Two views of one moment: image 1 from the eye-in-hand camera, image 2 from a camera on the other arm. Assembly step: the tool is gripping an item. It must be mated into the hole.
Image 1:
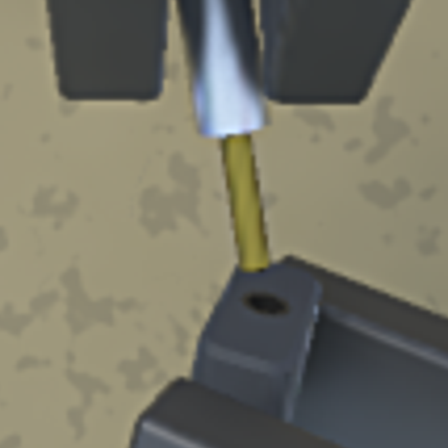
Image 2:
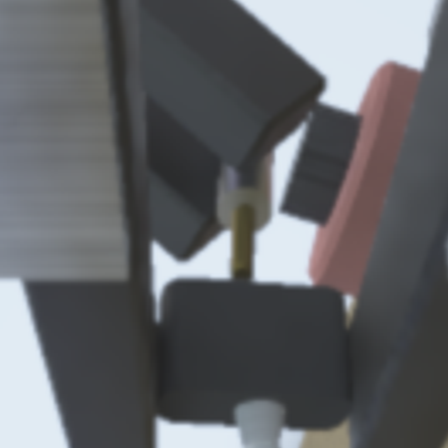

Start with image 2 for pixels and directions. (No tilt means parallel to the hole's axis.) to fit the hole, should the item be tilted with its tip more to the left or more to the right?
right
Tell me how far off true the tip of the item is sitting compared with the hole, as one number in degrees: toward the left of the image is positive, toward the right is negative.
2.7°
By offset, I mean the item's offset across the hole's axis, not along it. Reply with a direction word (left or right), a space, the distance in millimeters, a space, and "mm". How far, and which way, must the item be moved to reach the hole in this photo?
right 2.0 mm
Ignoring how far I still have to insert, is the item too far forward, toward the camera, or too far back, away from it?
It's too far back.
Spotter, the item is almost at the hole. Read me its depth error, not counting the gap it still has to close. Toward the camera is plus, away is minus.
-1.6 mm
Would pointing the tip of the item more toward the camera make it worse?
Yes
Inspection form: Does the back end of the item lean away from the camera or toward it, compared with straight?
The back end leans 22.6° away from the camera.
